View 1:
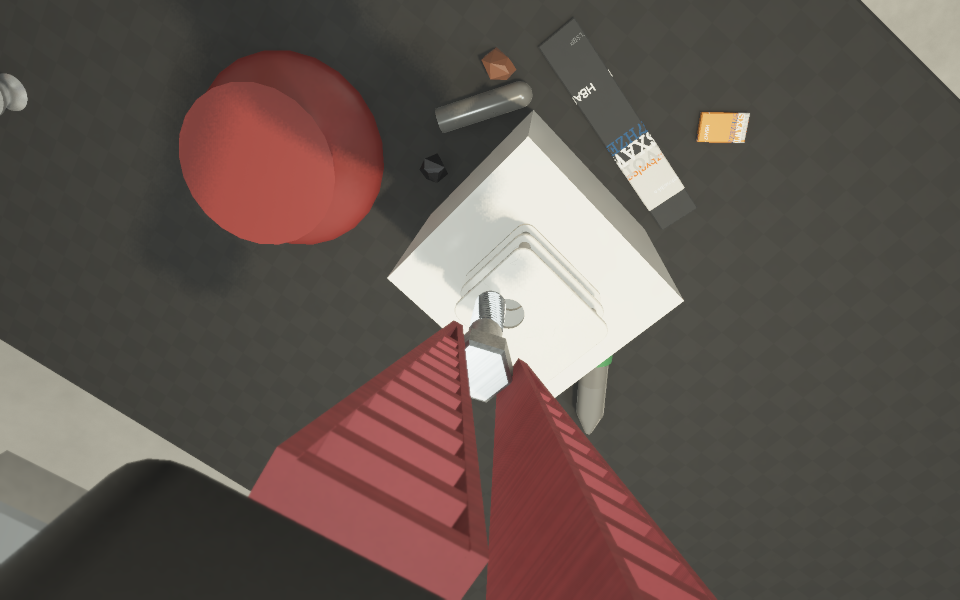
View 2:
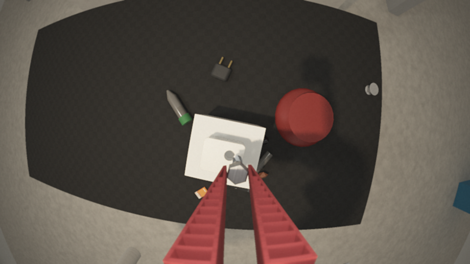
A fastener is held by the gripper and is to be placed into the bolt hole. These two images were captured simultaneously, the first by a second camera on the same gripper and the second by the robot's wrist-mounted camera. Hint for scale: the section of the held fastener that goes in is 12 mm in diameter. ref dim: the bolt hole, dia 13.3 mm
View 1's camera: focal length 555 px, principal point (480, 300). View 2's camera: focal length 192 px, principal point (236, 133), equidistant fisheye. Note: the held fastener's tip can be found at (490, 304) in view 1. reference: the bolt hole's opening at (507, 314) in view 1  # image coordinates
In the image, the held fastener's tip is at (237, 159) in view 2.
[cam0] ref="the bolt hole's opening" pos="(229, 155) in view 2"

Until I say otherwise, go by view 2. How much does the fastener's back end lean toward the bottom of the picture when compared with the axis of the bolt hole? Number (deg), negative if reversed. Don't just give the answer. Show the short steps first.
Leading end at (237, 159)
50 mm back along its center line: (237, 173)
If it were straight, that would be at (237, 171)
The difference has a component of 2.1 px toward the bottom of the picture
At about 1.03 px/mm, that's 2.1 / 1.03 = 2.0 mm
Its back end leans asin(2.0 / 50) = 2° that way, so its leading end points toward the top of the picture
So: +2

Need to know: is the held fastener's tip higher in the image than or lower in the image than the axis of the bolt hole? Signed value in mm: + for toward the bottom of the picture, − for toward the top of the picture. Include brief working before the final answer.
Leading end at (237, 159), bolt hole at (229, 155)
Gap along the axis ≈ 8.4 mm
Pushed straight in, it lands at (237, 158)
Its miss has a component of 2.6 px toward the bottom of the picture
Scale that way ≈ 0.8 px/mm
Offset = 2.6 / 0.8 = 3.2 mm
So: +3.2

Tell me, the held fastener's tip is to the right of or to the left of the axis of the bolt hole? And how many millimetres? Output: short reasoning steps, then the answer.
Leading end at (237, 159), bolt hole at (229, 155)
Gap along the axis ≈ 8.4 mm
Pushed straight in, it lands at (237, 158)
Its miss has a component of 7.7 px to the right
Scale that way ≈ 0.82 px/mm
Offset = 7.7 / 0.82 = 9.4 mm
So: Right, 9.4 mm
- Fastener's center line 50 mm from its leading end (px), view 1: (478, 368)
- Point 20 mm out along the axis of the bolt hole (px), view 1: (504, 337)
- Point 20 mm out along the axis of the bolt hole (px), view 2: (228, 159)
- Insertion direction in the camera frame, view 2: [0.00, -0.08, 1.00]
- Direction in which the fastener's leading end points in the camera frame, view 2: [0.00, -0.12, 0.99]
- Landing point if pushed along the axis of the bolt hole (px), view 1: (492, 295)
